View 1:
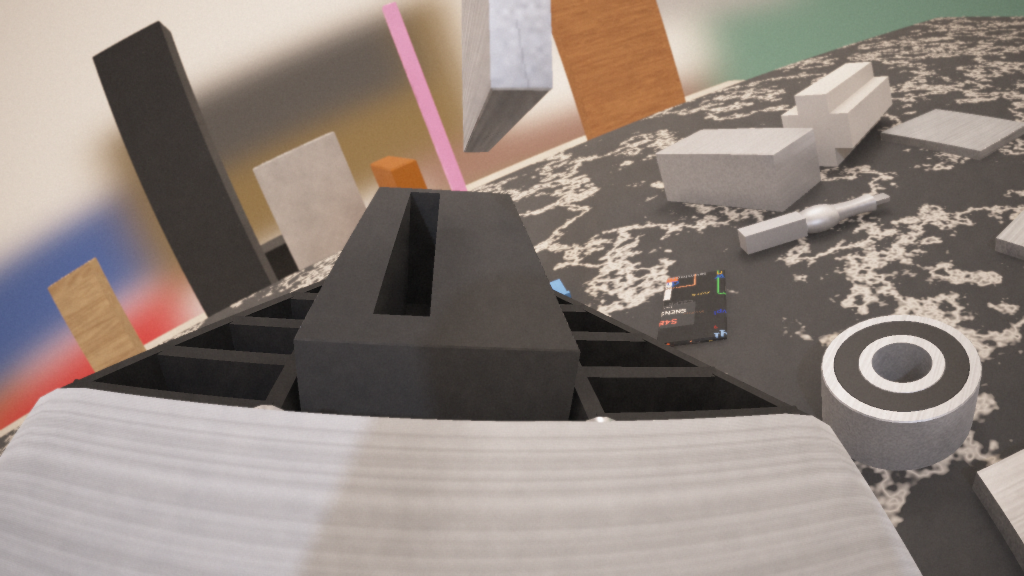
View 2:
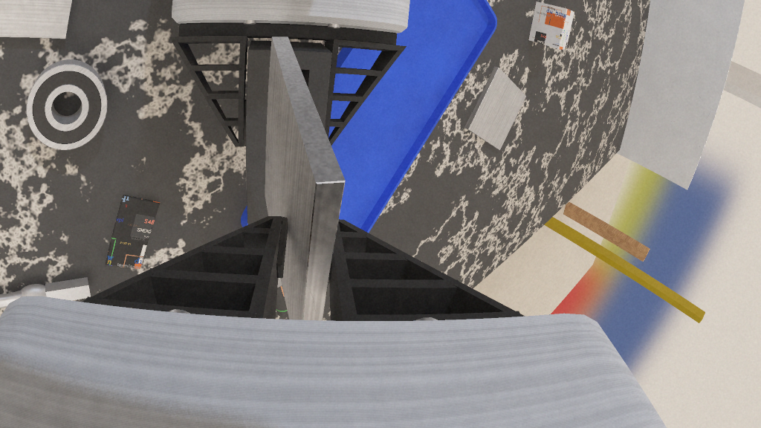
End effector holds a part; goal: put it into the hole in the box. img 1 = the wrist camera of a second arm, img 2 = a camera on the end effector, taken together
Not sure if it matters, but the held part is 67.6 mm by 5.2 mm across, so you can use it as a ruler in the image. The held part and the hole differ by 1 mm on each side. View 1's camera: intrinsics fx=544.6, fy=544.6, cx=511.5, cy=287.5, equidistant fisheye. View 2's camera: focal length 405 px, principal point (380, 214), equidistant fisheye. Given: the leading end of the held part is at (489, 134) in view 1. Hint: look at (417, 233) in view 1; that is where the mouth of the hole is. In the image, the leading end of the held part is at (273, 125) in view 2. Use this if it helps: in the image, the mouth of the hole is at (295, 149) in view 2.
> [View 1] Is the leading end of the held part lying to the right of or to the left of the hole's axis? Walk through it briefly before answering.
Leading end at (489, 134), hole at (417, 233)
Gap along the axis ≈ 21.2 mm
Pushed straight in, it lands at (478, 270)
Its miss has a component of 63.0 px to the right
Scale that way ≈ 5.88 px/mm
Offset = 63.0 / 5.88 = 10.7 mm
So: Right
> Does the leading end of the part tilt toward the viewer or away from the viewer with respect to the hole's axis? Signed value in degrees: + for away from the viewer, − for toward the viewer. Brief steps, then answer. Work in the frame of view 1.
If it were straight, the part would be seen about 84° from end-on
It's seen about 96° from end-on
Its back end leans 96 - 84 = 12° away from the viewer, so its leading end points toward the viewer
So: -12
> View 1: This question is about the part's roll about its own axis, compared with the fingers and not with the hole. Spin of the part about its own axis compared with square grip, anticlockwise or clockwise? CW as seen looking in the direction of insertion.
Clockwise
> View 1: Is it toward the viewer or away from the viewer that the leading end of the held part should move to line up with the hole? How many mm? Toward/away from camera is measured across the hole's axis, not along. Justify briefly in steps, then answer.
View 1: leading end at (489, 134), hole at (417, 233)
View 2: leading end at (273, 125), hole at (295, 149)
Let g be the gap along the axis, d the offset away from view 1's camera, and s the offset to the right in view 1
s ≈ 10.7 mm
In view 1 it looks 14.9 mm out along the axis: 0.96 g + 0.29 d - 0.02 s = 14.9
In view 2 it looks -10.4 mm out along the axis: 0.37 g + 0.9 d - 0.23 s = -10.4
Solving: g = 21.0 mm, d = -17.5 mm
So: 17.5 mm away
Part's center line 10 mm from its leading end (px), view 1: (488, 67)
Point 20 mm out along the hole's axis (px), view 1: (422, 125)
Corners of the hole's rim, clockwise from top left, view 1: (410, 191), (440, 193), (430, 316), (372, 313)
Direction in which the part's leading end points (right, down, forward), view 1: [0.02, 0.98, 0.17]
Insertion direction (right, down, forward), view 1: [-0.09, 0.92, 0.38]
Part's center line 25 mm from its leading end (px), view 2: (282, 166)
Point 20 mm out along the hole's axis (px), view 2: (299, 168)
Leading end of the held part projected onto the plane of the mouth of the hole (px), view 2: (272, 109)
